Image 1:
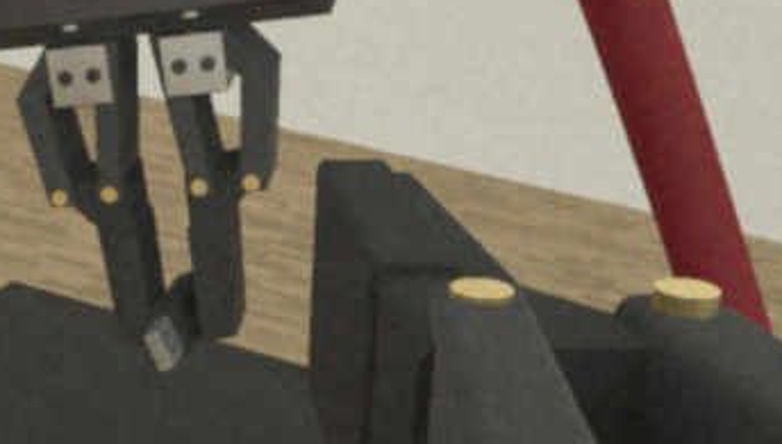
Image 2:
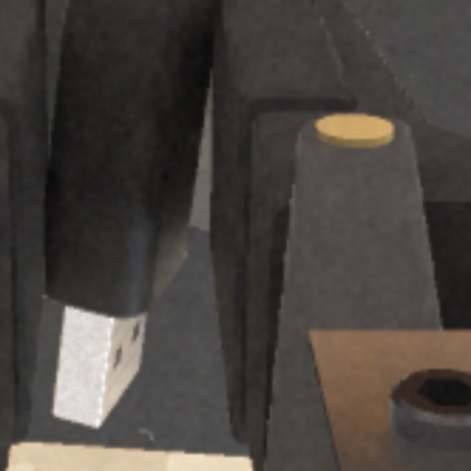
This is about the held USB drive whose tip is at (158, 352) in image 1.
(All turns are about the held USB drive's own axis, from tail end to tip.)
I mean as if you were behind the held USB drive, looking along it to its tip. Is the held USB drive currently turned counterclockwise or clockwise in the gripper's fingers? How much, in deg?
18° clockwise

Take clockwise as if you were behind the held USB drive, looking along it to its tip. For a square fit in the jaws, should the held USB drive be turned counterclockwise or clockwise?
Counterclockwise

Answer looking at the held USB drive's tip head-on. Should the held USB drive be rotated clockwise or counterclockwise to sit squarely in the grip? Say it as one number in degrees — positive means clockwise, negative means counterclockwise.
18
